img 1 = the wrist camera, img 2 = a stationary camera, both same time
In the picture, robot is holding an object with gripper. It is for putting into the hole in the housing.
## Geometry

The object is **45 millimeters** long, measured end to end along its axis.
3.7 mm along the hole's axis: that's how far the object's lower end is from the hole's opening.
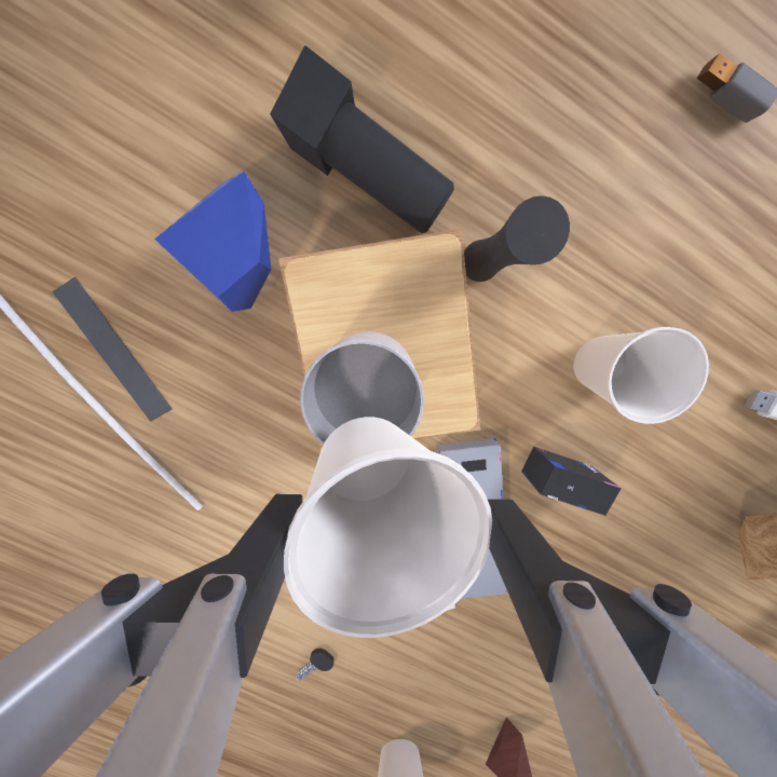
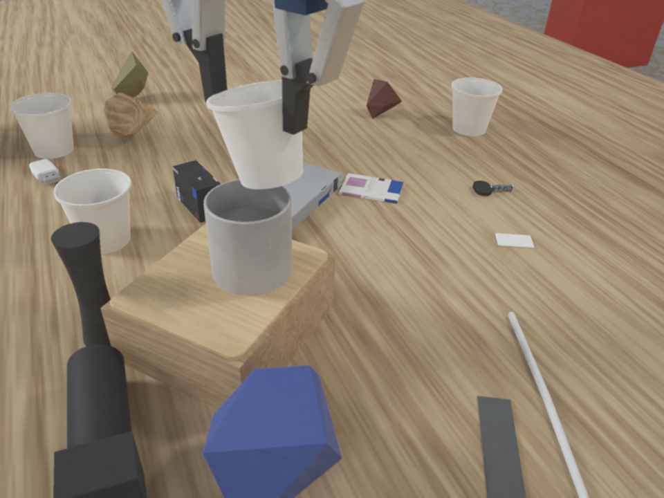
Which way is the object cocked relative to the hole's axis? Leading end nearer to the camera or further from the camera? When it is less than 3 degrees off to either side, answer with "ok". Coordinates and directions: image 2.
Nearer
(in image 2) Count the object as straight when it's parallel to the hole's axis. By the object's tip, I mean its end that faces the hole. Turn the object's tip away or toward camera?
away
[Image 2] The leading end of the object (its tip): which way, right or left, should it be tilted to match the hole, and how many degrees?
Left, 9°
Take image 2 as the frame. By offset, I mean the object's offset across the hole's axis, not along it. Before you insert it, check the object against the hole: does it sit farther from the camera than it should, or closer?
Farther
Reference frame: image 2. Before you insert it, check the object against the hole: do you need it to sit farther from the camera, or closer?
Closer
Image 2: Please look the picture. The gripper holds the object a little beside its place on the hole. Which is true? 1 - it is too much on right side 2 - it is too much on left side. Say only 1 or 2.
1
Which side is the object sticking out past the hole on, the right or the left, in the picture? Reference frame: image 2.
right
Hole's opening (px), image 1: (362, 402)
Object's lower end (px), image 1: (366, 460)
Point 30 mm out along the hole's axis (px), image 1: (353, 434)
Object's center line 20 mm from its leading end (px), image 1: (376, 491)
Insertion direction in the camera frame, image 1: [-0.01, -0.23, 0.97]
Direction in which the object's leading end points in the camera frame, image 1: [-0.22, -0.23, 0.95]
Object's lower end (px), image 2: (272, 176)
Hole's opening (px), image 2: (247, 199)
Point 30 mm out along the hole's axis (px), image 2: (244, 145)
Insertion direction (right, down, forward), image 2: [-0.03, 0.81, 0.59]
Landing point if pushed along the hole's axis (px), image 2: (272, 182)
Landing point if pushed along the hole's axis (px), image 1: (366, 456)
